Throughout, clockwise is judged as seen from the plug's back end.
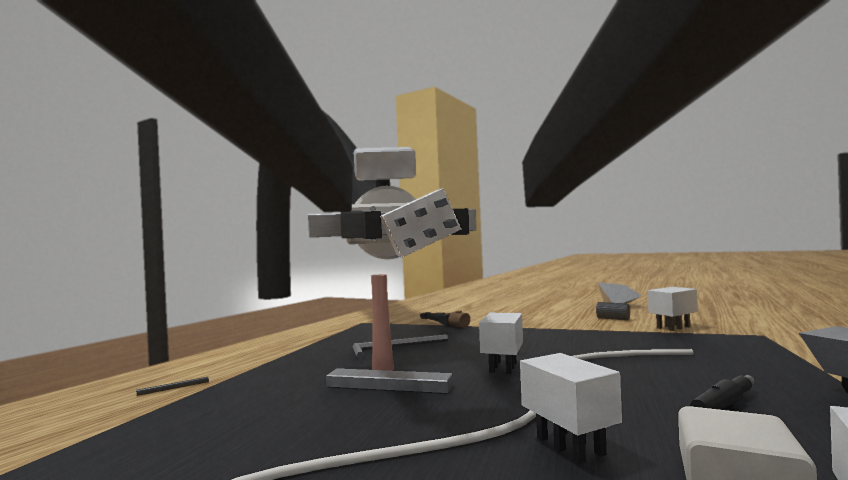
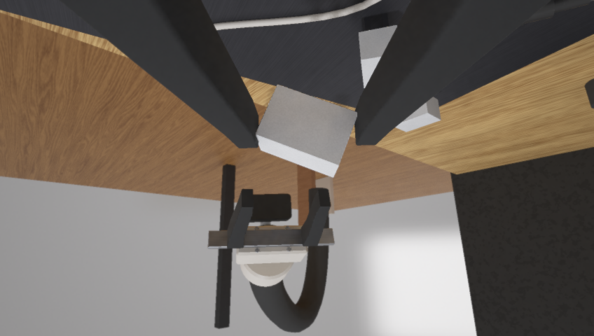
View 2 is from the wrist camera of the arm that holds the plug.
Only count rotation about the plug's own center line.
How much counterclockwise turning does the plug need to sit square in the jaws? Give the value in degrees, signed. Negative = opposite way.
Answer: 23

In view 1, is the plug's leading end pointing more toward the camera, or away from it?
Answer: toward

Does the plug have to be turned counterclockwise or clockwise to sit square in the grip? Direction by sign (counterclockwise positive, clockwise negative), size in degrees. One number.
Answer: 23
